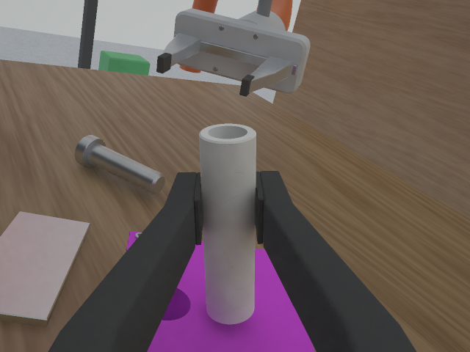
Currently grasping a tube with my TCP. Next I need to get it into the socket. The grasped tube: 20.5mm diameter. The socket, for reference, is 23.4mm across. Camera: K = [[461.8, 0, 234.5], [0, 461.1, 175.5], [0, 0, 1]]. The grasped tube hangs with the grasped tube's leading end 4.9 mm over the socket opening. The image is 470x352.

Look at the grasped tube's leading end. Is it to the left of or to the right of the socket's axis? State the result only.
Right
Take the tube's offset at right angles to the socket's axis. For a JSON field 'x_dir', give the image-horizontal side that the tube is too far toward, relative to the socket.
right
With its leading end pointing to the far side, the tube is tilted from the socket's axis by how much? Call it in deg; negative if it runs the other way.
3
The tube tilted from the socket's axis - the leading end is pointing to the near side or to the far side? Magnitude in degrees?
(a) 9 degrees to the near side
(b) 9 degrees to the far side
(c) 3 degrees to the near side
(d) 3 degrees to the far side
d
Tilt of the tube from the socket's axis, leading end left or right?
Right
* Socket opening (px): (164, 301)
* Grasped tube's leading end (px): (230, 307)
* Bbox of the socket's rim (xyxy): [136, 284, 190, 320]
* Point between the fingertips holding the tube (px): (228, 192)
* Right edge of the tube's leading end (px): (254, 308)
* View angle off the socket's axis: 51 degrees
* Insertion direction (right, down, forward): [-0.23, 0.90, 0.38]
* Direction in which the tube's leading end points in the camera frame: [0.01, 0.91, 0.42]
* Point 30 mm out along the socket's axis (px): (176, 242)
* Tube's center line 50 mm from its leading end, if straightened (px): (259, 205)
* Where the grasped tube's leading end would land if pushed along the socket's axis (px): (227, 316)
